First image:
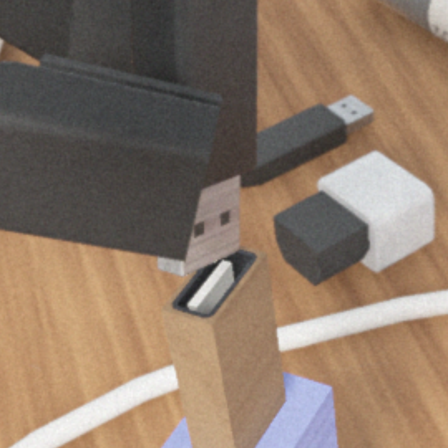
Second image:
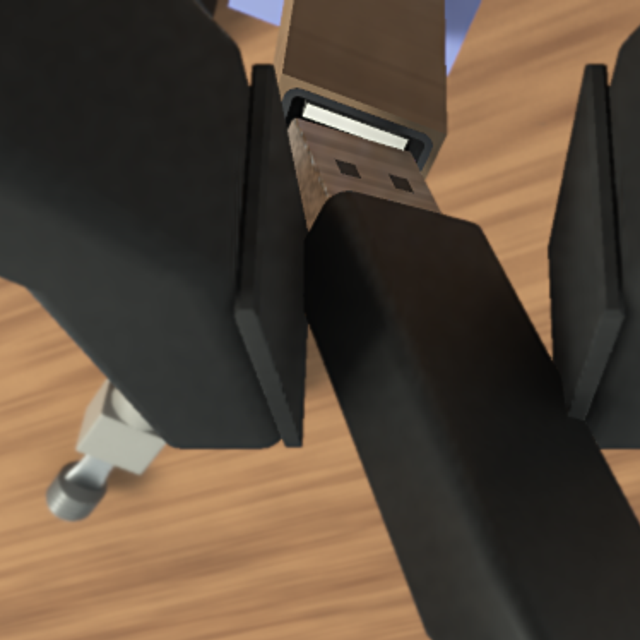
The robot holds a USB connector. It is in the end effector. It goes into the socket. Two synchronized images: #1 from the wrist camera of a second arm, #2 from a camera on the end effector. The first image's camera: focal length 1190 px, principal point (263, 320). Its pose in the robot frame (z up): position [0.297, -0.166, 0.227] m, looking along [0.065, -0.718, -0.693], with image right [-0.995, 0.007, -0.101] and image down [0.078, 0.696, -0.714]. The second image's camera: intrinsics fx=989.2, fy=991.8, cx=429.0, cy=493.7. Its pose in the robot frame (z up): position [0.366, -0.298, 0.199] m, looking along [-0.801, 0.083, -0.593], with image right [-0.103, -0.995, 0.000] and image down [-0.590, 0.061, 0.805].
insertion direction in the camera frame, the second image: [0.00, -0.81, 0.59]
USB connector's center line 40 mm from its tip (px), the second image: (515, 530)
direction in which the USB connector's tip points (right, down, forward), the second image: [-0.33, -0.80, 0.50]
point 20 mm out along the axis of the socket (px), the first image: (194, 162)
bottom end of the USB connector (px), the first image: (199, 260)

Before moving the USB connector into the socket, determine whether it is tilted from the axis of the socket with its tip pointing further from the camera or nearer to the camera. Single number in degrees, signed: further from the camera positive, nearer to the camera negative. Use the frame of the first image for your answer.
-18

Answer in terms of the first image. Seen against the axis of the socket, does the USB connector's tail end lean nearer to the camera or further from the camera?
further
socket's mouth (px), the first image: (214, 280)
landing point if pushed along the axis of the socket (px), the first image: (203, 283)
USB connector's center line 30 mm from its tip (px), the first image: (195, 34)
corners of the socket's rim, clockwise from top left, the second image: (293, 93), (426, 142), (406, 185), (278, 140)

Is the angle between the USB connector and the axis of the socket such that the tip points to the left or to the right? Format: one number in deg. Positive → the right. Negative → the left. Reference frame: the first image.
-9

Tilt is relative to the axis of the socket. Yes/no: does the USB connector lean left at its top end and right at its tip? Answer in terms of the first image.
no

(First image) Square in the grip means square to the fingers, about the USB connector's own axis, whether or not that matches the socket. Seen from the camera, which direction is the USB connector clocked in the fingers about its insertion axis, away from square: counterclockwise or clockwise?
clockwise

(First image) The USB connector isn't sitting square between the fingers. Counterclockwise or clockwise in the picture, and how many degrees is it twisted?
Clockwise, 32°
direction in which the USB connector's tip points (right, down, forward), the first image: [-0.01, 0.90, 0.43]
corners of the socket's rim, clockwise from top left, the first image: (221, 248), (253, 256), (208, 315), (175, 305)
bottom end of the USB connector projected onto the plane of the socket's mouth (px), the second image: (345, 127)

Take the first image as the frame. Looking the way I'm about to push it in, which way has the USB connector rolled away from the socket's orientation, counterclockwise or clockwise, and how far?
Clockwise, 8°.
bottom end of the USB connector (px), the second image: (343, 155)
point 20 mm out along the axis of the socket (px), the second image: (340, 292)
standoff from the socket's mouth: 4.2 mm
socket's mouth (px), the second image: (352, 141)
